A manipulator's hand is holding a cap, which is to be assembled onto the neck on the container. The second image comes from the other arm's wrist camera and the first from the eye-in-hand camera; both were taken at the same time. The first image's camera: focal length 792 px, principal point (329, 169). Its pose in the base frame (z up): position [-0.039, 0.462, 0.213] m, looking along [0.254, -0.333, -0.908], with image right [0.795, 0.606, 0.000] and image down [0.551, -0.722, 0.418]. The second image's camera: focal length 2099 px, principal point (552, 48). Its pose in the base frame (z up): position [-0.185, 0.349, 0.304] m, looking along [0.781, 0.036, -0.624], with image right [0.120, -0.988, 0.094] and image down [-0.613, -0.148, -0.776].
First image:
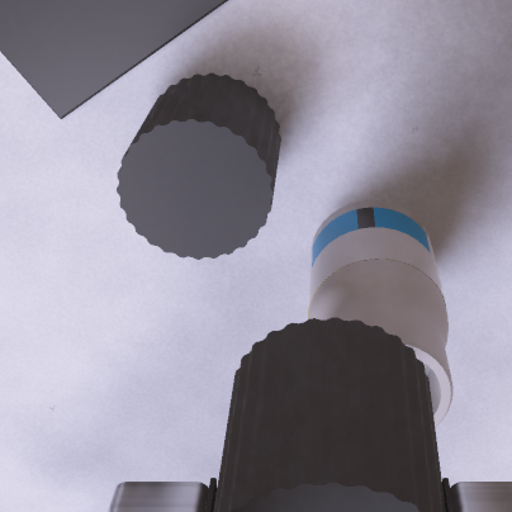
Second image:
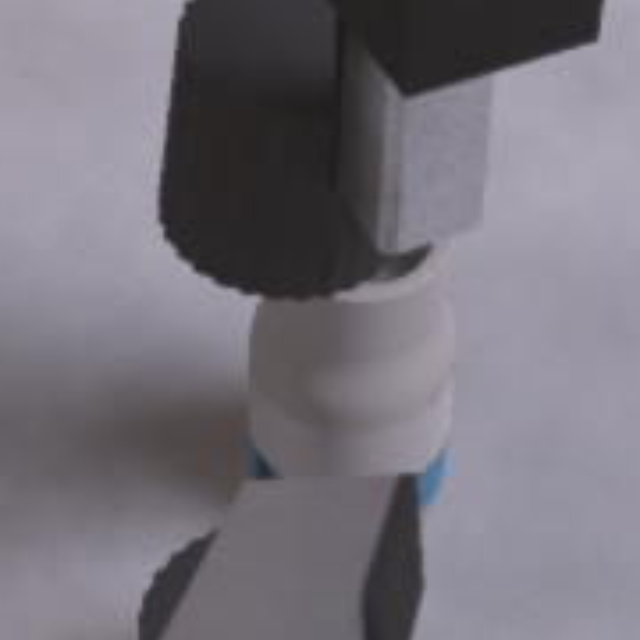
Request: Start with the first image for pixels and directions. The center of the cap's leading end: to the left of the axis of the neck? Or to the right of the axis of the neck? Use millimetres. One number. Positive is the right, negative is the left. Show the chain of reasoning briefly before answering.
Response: Leading end at (331, 391), neck at (384, 396)
Gap along the axis ≈ 19.3 mm
Pushed straight on, it lands at (331, 322)
Its miss has a component of 49.4 px to the left
Scale that way ≈ 5.2 px/mm
Offset = 49.4 / 5.2 = 9.5 mm
Final answer: -9.5

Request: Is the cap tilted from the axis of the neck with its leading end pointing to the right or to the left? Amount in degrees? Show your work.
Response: Leading end at (331, 391)
20 mm back along its center line: (329, 496)
If it were straight, that would be at (331, 485)
The difference has a component of 2.7 px to the left
At about 6.97 px/mm, that's 2.7 / 6.97 = 0.4 mm
Its back end leans asin(0.4 / 20) = 1° that way, so its leading end points to the right
Final answer: right, 1°

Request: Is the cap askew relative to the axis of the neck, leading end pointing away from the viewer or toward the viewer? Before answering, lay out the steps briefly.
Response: If it were straight, the cap would be seen about 40° from end-on
It's seen about 47° from end-on
Its back end leans 47 - 40 = 7° away from the viewer, so its leading end points toward the viewer
Final answer: toward

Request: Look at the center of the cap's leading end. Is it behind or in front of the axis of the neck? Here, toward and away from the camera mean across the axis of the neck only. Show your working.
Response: The first image: leading end at (331, 391), neck at (384, 396)
The second image: leading end at (280, 215), neck at (358, 231)
Let g be the gap along the axis, d the offset away from the first image's camera, and s the offset to the right in the first image
s ≈ -9.5 mm
In the first image it looks -1.4 mm out along the axis: 0.65 g + 0.76 d + 0.03 s = -1.4
In the second image it looks -10.4 mm across the axis (right is positive): 0.85 d - 0.52 s = -10.4
Solving: g = 19.4 mm, d = -18.0 mm
Final answer: in front

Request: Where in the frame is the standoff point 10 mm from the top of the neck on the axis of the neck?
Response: (387, 432)

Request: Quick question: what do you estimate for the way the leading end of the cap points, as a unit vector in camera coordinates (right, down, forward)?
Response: [0.01, -0.52, 0.86]

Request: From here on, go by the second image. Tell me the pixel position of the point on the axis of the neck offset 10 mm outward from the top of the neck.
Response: (361, 181)

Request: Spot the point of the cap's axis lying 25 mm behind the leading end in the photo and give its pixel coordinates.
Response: (304, 67)

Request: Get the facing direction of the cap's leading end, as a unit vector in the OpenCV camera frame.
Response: [-0.20, 0.79, 0.58]

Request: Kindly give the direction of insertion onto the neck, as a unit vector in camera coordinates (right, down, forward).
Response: [-0.09, 0.78, 0.62]

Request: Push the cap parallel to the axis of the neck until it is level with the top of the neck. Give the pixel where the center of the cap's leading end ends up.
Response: (278, 316)

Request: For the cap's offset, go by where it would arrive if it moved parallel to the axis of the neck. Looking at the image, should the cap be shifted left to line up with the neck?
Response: No

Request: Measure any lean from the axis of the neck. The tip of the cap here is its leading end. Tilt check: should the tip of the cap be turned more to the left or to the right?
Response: right

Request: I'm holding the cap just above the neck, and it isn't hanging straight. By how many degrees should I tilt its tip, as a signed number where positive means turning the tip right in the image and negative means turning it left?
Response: 6°
